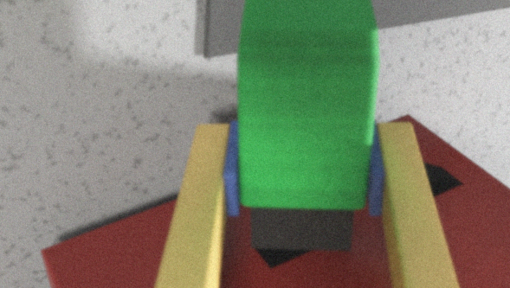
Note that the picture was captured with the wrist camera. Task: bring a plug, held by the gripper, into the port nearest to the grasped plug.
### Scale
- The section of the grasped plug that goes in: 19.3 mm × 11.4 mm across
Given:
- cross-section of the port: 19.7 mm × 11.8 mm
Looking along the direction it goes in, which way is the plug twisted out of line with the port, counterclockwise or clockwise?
It's twisted 32° clockwise out of line.
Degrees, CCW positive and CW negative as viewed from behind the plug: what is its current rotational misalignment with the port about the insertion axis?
-32°
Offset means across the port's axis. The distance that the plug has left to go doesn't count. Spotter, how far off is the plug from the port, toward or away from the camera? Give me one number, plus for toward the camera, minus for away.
+1.1 mm
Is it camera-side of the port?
Yes.
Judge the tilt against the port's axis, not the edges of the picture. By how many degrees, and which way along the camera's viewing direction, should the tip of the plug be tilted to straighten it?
2° away from the camera
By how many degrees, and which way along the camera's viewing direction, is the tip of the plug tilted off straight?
2° toward the camera
